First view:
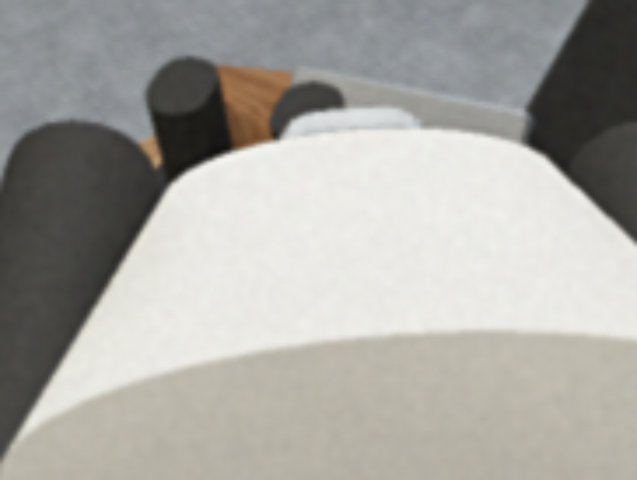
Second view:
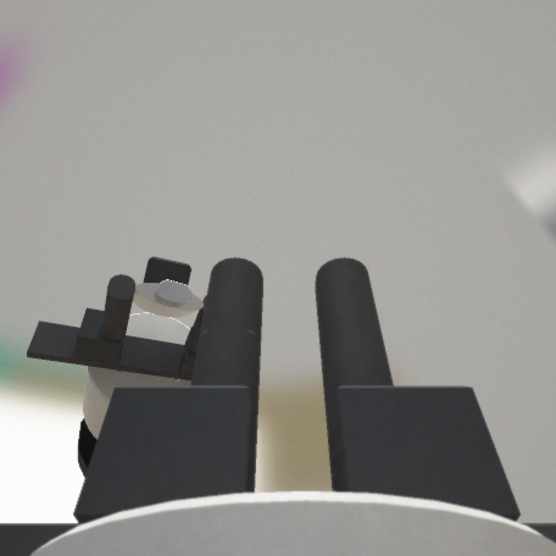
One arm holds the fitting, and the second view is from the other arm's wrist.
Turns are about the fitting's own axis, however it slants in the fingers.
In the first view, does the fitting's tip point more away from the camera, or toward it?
Away
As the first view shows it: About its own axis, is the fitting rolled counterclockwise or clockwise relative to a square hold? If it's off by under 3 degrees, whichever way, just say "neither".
Counterclockwise
